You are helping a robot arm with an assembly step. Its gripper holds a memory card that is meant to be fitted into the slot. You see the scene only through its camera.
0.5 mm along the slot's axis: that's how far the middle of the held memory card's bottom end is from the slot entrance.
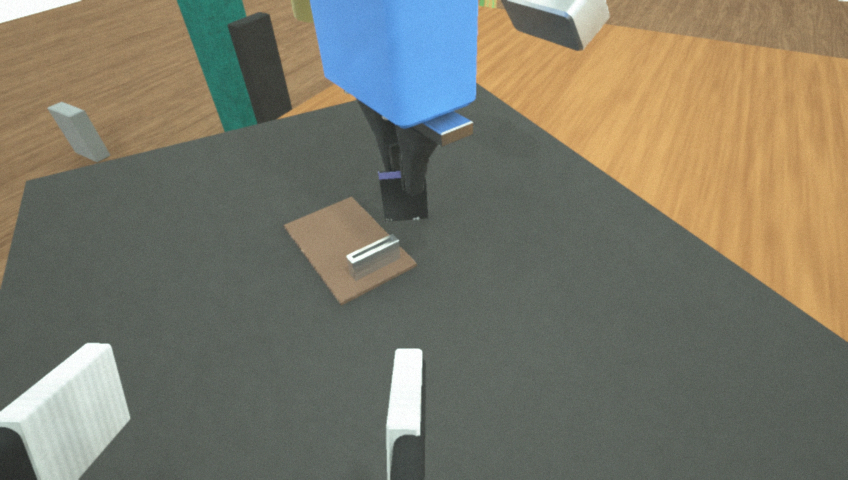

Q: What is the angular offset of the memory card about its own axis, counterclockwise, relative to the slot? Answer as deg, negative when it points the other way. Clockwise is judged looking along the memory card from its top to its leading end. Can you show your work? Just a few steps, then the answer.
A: Across its leading end, its midline runs from (385, 220) to (428, 217)
Matched to the slot, that would run from (388, 227) to (424, 210)
So it's rolled about 32° clockwise
Answer: -32

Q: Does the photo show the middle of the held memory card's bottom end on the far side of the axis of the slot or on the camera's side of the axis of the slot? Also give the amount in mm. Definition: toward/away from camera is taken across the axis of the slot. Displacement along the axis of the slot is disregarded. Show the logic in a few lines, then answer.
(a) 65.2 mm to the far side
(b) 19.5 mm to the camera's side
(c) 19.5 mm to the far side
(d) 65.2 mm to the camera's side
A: Leading end at (406, 219), slot at (372, 247)
Gap along the axis ≈ 0.5 mm
Pushed straight in, it lands at (406, 219)
Its miss has a component of 24.2 px away from the camera
Scale that way ≈ 1.24 px/mm
Offset = 24.2 / 1.24 = 19.5 mm
Answer: c

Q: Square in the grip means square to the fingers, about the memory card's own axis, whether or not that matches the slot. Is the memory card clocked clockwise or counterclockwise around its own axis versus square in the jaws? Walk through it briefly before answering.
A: Across its leading end, its midline runs from (385, 220) to (428, 217)
Square in the fingers, that would run from (388, 227) to (424, 210)
So it's rolled about 32° clockwise
Answer: Clockwise
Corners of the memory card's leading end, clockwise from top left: (385, 219), (428, 216), (428, 218), (385, 222)
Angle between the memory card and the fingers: 0 deg
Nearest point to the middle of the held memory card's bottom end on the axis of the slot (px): (372, 246)
